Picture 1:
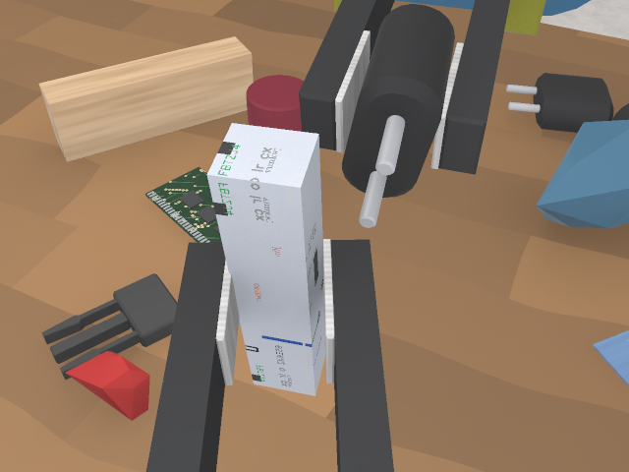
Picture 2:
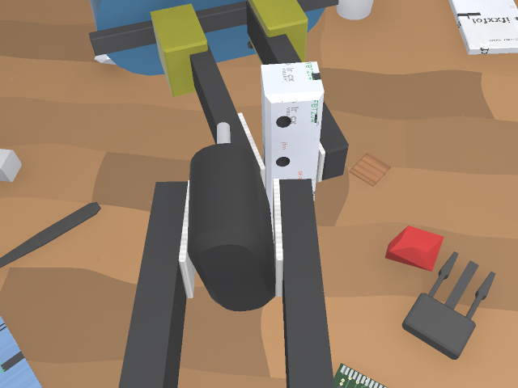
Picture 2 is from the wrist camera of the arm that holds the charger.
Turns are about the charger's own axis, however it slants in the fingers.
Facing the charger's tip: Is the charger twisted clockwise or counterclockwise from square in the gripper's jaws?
clockwise
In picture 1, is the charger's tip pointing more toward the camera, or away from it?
toward
